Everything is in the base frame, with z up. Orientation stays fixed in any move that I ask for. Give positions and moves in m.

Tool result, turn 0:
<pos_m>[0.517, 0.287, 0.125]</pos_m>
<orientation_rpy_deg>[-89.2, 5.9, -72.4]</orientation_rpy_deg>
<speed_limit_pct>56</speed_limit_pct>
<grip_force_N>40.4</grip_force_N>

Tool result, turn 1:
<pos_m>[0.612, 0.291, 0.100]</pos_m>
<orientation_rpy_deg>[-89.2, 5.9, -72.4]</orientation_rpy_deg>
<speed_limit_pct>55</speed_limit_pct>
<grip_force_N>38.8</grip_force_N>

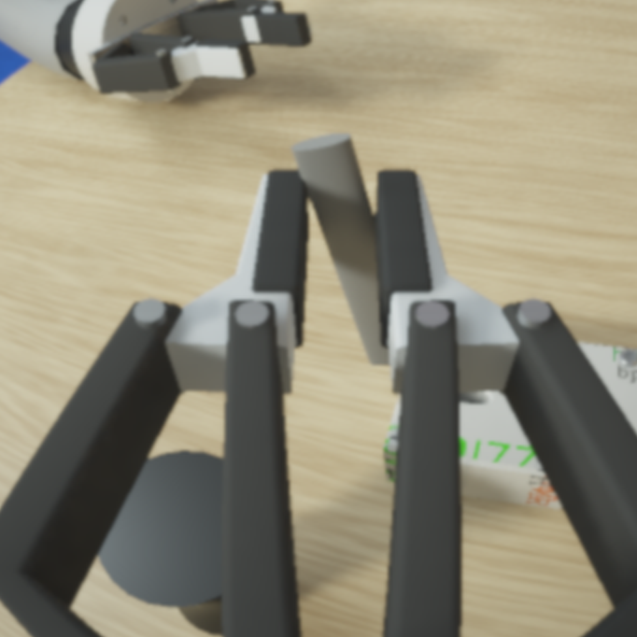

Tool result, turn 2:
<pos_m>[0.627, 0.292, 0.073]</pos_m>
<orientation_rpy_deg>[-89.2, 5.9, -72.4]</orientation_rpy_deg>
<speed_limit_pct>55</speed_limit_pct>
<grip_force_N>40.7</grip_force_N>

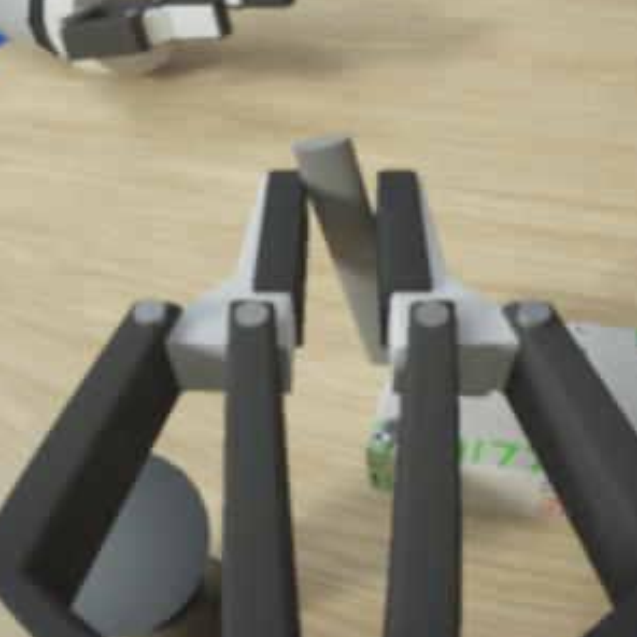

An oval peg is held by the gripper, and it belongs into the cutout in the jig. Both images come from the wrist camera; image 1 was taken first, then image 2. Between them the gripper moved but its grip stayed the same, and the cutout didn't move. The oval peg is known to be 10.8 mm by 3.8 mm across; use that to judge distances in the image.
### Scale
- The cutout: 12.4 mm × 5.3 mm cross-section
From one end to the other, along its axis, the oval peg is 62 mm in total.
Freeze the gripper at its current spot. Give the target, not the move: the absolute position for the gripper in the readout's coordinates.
[0.627, 0.292, 0.073]
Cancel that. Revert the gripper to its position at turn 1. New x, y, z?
[0.612, 0.291, 0.100]
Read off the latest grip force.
40.7 N
